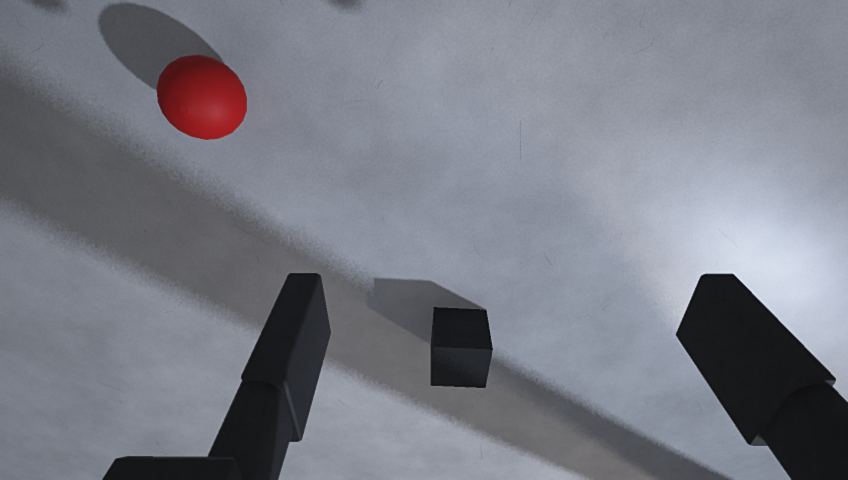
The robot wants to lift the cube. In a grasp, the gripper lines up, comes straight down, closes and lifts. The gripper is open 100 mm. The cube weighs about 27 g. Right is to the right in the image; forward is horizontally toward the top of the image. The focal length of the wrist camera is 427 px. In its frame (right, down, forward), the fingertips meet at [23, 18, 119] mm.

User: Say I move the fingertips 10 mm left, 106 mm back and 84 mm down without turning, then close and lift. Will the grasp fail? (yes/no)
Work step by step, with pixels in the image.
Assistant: Open fingertips: [361, 347] and [535, 348]
Their height above the table: 15 mm
Way in: clear.
The fingers overlap it by 16 mm from their tips.
Width at the pads: 30 mm
Once gripped, the pads press on it head-on.
Weight: about 27 g
Center of mass: [459, 346], 2 mm horizontally from the middle of where it's gripped
The pads can hold that.
Answer: no
